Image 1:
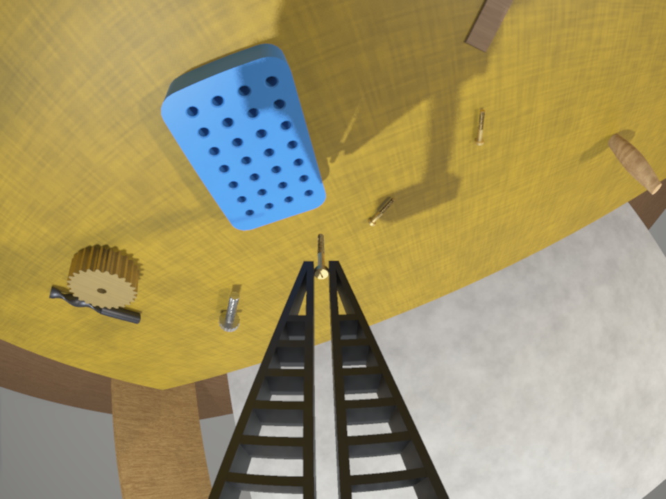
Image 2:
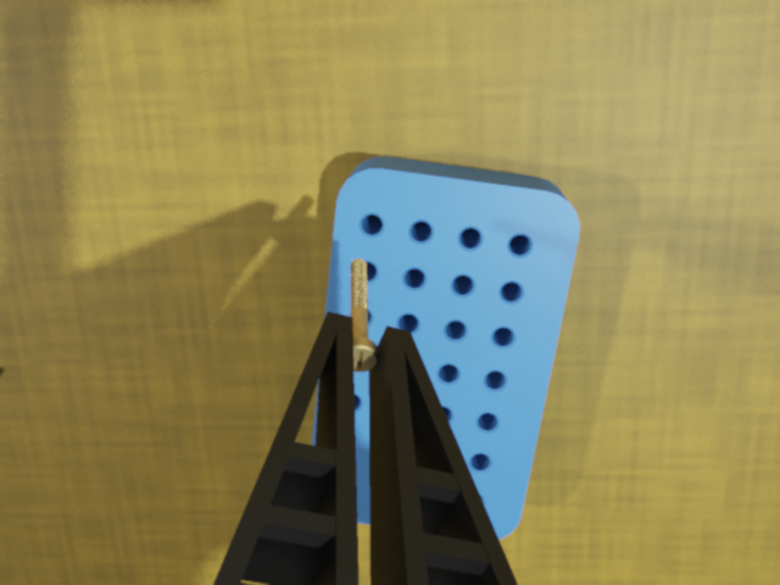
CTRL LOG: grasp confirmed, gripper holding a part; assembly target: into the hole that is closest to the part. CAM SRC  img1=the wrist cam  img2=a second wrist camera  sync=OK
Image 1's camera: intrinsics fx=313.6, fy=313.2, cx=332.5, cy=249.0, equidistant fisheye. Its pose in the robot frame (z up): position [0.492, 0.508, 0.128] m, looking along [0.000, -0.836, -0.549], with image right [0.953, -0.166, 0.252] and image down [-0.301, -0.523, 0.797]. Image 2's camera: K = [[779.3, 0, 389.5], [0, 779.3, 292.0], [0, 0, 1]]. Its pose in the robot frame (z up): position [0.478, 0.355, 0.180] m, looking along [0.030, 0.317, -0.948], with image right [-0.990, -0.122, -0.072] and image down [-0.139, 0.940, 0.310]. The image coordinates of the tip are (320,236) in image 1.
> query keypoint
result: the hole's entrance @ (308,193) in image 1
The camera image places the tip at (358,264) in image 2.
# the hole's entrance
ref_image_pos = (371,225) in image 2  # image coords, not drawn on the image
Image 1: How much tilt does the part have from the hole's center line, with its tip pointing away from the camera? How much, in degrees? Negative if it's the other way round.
19
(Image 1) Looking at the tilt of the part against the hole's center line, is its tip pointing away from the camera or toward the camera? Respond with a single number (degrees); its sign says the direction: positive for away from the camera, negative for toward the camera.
19
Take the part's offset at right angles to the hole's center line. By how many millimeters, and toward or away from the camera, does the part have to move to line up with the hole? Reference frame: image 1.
1 mm away from the camera.
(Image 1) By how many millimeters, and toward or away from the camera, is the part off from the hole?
1 mm toward the camera.
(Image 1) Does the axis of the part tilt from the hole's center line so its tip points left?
no
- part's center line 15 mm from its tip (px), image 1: (321,257)
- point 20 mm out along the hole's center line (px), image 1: (317,223)
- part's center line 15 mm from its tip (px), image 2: (359,318)
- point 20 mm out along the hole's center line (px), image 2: (361,249)
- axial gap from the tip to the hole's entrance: 28 mm
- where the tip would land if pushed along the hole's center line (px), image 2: (373,228)
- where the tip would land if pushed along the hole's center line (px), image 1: (308,192)
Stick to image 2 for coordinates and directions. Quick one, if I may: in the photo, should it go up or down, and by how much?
Up, 1 mm
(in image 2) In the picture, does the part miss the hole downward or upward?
It misses downward in the picture.
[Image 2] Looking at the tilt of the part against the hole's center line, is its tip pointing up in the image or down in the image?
up
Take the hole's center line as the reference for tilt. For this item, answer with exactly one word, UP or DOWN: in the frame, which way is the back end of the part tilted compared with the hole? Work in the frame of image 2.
DOWN
